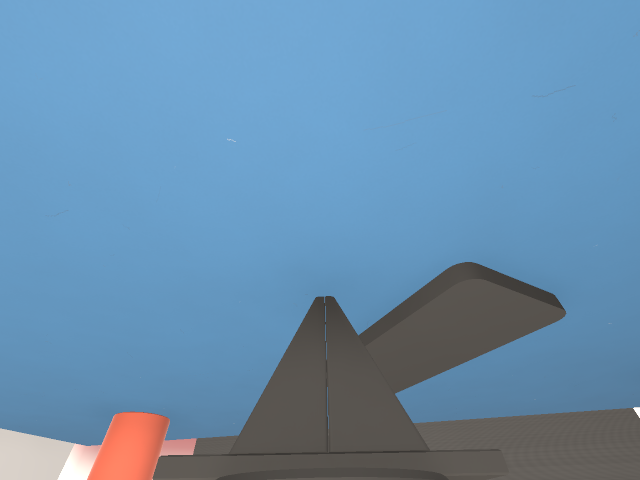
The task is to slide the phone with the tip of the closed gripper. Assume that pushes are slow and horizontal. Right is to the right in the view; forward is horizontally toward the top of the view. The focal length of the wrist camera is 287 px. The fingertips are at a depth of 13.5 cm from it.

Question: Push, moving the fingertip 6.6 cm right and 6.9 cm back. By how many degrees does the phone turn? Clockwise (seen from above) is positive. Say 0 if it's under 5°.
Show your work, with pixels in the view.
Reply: The push goes from (324, 299) to (425, 356).
In the view, it goes mostly right.
The center of mass is at (413, 349).
The push's line passes through the center of mass.
Pushing right, through the center of mass, slides it with almost no turn.
Answer: 0

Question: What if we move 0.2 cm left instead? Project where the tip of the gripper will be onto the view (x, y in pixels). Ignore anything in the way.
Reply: (320, 299)

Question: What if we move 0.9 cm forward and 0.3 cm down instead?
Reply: (323, 282)

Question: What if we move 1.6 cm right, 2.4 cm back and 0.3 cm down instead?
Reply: (353, 318)

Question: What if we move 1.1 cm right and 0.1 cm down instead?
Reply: (349, 298)
